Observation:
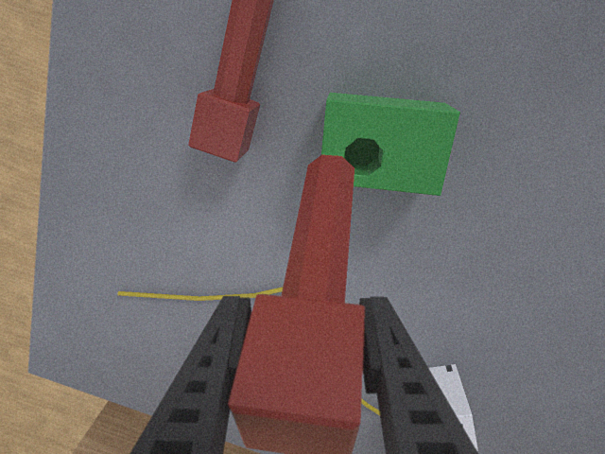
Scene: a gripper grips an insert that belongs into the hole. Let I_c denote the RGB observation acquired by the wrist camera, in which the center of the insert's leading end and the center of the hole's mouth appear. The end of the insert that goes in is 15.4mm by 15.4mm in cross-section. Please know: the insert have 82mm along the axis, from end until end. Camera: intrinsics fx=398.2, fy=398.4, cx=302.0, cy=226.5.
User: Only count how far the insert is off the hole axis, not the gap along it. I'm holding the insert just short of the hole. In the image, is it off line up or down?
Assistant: up
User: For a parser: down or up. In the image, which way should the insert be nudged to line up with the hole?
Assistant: down
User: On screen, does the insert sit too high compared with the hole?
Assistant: Yes
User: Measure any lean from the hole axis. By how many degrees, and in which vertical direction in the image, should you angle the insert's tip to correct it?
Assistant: 22° down
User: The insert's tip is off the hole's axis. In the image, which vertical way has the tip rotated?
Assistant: Up
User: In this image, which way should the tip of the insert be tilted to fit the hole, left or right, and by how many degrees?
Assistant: Left, 2 degrees
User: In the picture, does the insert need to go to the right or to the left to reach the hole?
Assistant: It needs to go to the right.
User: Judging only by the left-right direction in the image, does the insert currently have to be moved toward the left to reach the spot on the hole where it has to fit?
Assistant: No
